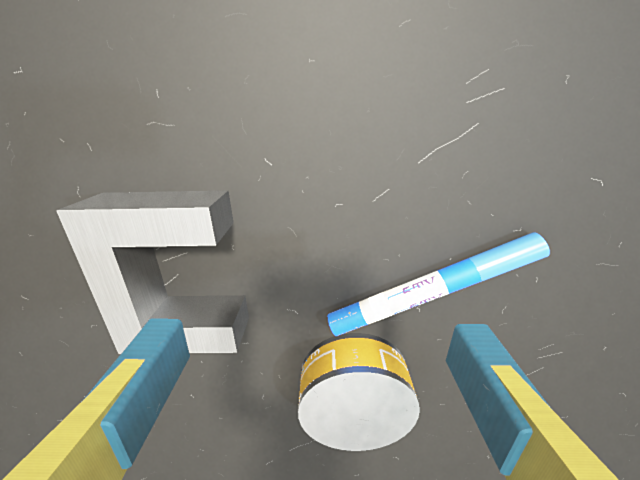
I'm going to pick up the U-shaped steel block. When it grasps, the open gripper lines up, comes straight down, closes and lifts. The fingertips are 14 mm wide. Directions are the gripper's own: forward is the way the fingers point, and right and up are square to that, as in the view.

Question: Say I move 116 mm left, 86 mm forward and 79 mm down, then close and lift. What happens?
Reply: A finger hits the U-shaped steel block on the way in.

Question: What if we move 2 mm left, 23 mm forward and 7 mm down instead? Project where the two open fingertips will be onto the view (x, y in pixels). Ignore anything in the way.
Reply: [210, 309] and [419, 313]
